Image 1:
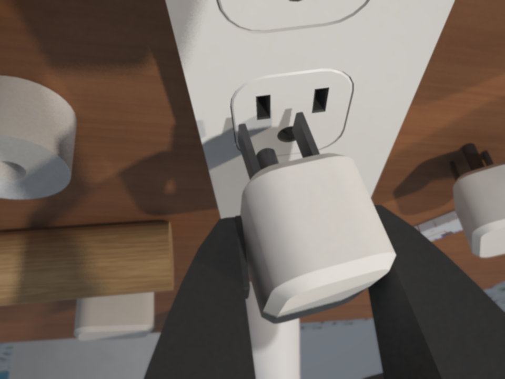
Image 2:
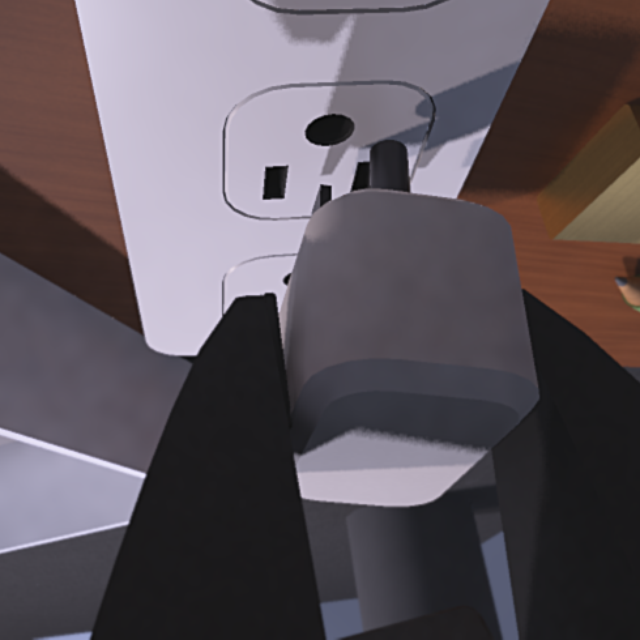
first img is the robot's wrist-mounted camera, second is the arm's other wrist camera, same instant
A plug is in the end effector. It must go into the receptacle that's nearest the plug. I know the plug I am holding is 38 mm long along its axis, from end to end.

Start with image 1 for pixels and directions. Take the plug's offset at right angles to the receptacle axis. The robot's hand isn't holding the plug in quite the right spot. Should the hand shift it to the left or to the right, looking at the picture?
It should shift it to the right.
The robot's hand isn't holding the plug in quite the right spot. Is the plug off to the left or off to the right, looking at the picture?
It's off to the left.
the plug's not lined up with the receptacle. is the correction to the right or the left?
to the right
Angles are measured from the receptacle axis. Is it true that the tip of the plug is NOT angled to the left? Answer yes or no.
no
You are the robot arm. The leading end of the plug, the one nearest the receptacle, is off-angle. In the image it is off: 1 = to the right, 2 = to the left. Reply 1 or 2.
2
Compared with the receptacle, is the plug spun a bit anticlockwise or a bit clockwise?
clockwise
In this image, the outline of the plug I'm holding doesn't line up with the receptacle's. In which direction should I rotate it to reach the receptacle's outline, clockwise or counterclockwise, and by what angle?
Counterclockwise, 5°.
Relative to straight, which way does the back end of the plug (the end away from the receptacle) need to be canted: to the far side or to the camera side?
Camera side
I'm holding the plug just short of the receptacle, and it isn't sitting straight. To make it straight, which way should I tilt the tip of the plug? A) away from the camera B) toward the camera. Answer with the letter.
A
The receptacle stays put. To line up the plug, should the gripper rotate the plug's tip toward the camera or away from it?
Rotate the tip 6° away from the camera.
